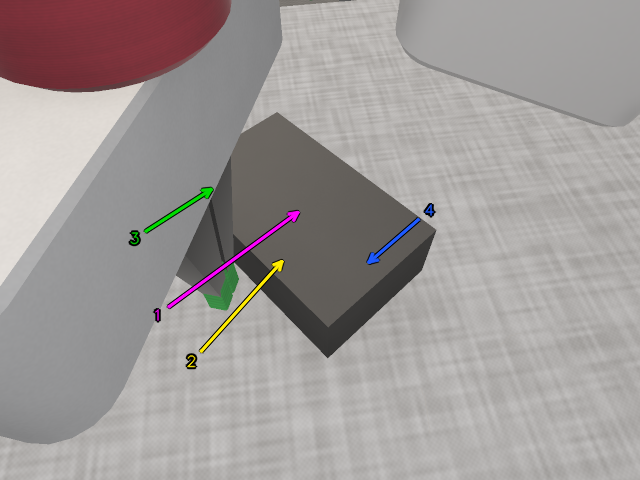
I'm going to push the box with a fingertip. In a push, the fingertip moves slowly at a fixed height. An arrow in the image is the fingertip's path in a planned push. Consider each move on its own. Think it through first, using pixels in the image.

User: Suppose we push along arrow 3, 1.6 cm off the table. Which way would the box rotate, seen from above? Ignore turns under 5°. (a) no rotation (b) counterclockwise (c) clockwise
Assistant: Center of mass: (300, 223)
Path: (145, 231) to (211, 189)
Looking along the push, its line passes 5.3 cm left of the center of mass.
Pushing on the left turns it clockwise.
Answer: c

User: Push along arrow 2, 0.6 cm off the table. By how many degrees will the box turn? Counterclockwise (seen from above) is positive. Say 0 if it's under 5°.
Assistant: Center of mass: (300, 223)
Path: (201, 351) to (281, 261)
Looking along the push, its line passes 0.1 cm right of the center of mass.
That leaves almost no lever to turn it.
Answer: 0
